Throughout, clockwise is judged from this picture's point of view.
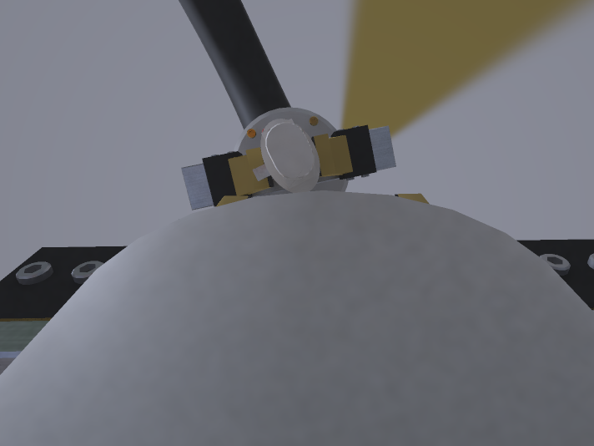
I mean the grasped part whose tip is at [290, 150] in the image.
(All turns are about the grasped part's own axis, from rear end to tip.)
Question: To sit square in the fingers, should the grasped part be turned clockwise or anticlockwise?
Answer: Clockwise
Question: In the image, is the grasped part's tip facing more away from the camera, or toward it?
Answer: Toward
